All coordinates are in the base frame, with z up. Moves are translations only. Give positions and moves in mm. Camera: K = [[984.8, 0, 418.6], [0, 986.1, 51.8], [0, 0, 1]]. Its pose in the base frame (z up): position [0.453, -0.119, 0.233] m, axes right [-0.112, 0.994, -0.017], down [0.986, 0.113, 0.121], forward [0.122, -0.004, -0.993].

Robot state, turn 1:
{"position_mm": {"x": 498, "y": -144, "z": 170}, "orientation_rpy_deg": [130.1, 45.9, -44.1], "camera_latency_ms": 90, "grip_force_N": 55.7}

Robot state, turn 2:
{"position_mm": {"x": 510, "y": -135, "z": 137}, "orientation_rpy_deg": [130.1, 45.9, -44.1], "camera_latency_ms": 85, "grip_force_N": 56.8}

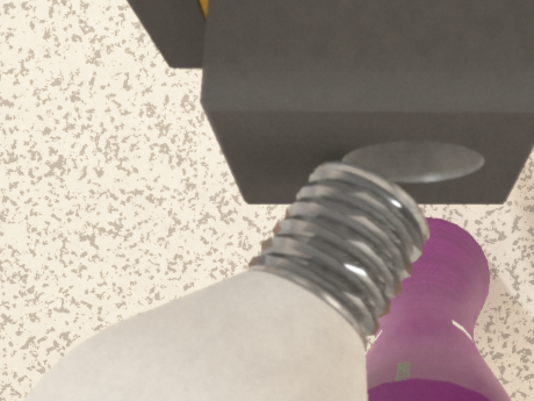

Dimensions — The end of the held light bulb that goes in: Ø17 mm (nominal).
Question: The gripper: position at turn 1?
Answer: {"x": 498, "y": -144, "z": 170}
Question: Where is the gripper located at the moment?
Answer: {"x": 510, "y": -135, "z": 137}
